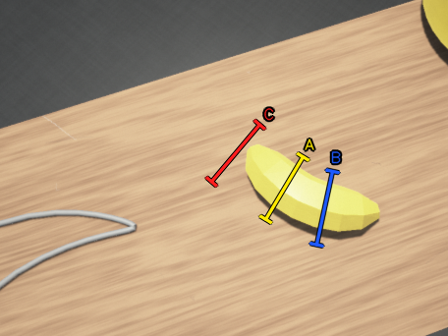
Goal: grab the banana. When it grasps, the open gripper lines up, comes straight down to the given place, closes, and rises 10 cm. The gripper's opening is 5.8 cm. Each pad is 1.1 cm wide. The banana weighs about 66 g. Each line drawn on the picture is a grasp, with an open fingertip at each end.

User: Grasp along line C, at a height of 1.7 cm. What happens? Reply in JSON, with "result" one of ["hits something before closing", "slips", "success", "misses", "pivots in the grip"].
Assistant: {"result": "misses"}
